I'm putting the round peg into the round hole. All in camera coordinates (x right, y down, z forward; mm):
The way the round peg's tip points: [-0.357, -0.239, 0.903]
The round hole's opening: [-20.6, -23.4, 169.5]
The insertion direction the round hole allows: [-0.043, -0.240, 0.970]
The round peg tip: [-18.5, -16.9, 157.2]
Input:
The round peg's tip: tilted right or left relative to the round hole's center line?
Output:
Left
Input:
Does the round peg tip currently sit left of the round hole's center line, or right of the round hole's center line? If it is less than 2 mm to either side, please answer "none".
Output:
none
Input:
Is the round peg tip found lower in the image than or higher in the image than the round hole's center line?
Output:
Lower
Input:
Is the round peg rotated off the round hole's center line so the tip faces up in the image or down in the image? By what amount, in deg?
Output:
Up, 1°
